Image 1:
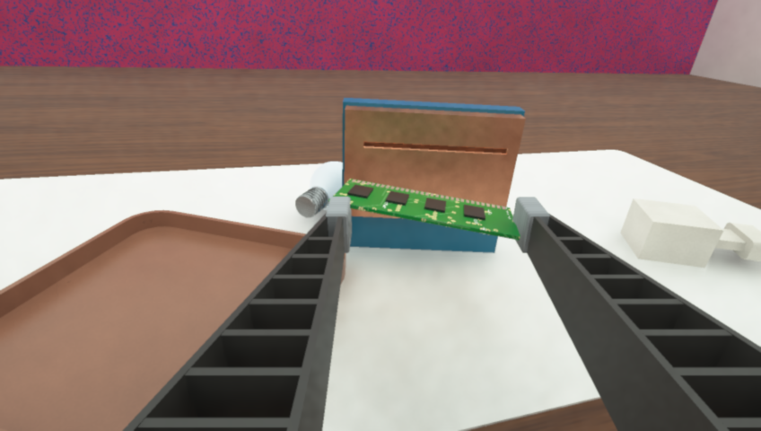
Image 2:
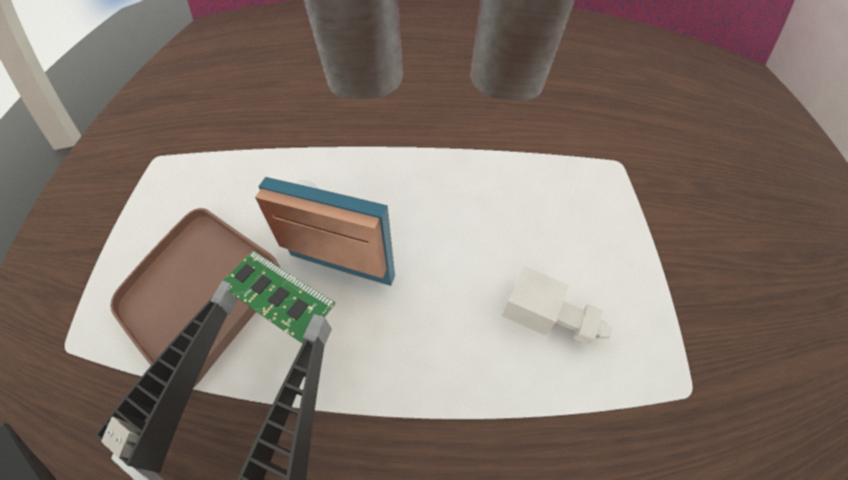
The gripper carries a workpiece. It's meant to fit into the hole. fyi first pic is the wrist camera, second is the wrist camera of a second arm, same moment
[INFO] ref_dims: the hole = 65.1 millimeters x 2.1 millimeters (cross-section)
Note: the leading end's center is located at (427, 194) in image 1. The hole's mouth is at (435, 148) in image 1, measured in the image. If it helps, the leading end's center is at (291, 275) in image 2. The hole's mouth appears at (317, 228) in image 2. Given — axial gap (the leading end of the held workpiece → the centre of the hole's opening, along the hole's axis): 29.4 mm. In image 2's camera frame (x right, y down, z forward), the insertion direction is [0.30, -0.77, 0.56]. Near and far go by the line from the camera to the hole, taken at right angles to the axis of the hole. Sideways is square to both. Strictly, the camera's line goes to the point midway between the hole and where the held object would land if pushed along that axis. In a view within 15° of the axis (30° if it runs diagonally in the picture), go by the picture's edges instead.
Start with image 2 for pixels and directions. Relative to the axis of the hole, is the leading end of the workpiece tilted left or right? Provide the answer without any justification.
Right
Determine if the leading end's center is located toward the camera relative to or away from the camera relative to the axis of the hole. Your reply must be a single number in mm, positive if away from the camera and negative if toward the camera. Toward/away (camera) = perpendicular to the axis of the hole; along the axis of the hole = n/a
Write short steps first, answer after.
Image 2: leading end at (291, 275), hole at (317, 228)
Image 1: leading end at (427, 194), hole at (435, 148)
Let g be the gap along the axis, d the offset away from image 2's camera, and s the offset to the right in image 2
s ≈ 0.1 mm
In image 2 it looks 31.3 mm out along the axis: 0.88 g + 0.47 d = 31.3
In image 1 it looks -9.3 mm across the axis (right is positive): -0.82 d + 0.57 s = -9.3
Solving: g = 29.5 mm, d = 11.4 mm
Final answer: 11.4
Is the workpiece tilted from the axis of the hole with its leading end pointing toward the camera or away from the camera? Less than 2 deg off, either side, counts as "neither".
neither
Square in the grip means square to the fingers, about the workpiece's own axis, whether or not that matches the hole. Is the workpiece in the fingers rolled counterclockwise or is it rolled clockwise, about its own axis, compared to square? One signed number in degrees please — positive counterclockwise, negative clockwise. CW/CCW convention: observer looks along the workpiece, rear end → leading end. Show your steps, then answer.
Across its leading end, its midline runs from (254, 251) to (334, 301)
Square in the fingers, that would run from (256, 256) to (333, 297)
So it's rolled about 8° clockwise
Final answer: -8
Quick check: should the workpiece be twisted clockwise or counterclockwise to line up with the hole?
counterclockwise
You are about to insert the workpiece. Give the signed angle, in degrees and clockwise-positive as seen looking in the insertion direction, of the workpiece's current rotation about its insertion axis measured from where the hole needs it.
+4°
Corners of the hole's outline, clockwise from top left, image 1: (365, 142), (505, 149), (504, 153), (365, 146)
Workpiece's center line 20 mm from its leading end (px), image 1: (423, 210)
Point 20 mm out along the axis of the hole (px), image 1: (441, 163)
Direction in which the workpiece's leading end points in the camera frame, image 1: [0.18, -0.33, 0.93]
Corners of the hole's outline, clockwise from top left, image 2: (273, 215), (366, 241), (367, 243), (274, 217)
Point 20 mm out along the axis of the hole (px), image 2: (302, 255)
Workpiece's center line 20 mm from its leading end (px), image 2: (269, 299)
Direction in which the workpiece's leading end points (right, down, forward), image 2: [0.47, -0.63, 0.62]
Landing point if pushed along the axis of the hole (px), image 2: (313, 236)
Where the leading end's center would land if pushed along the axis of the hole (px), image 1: (421, 168)
